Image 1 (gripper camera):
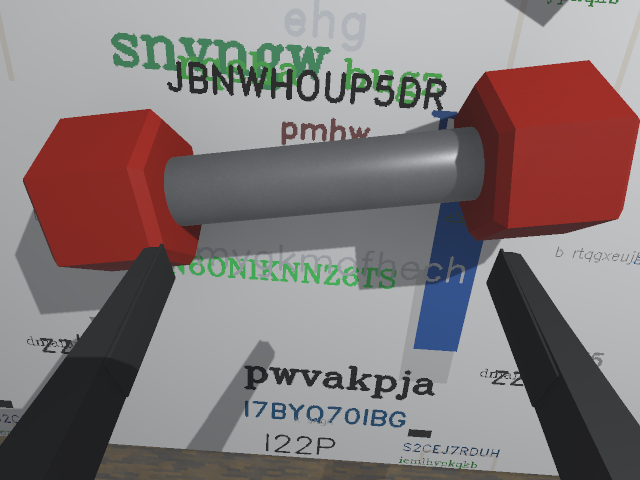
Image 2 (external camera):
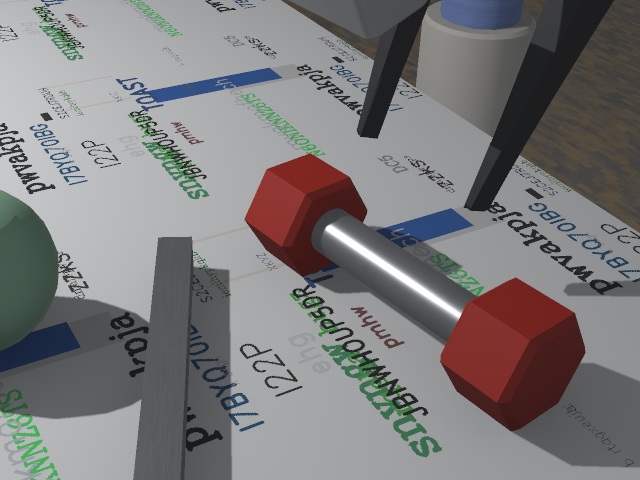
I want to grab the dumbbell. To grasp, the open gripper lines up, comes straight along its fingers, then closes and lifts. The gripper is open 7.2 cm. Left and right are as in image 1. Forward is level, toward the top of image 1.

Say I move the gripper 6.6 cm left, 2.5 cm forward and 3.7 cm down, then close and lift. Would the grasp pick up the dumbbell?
No

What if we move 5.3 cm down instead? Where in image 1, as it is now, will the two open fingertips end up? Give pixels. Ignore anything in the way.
(227, 196) and (435, 198)

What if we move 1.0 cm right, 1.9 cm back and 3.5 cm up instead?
(165, 460) and (621, 473)
